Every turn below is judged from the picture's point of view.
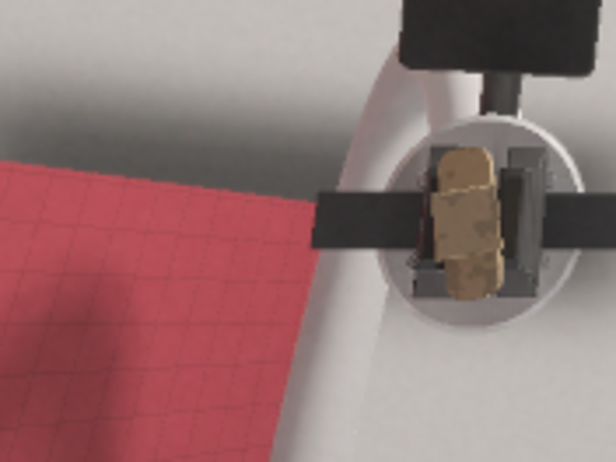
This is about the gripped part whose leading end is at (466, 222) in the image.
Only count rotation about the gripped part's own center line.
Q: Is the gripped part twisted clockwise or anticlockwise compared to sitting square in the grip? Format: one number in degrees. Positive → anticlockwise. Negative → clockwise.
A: 11
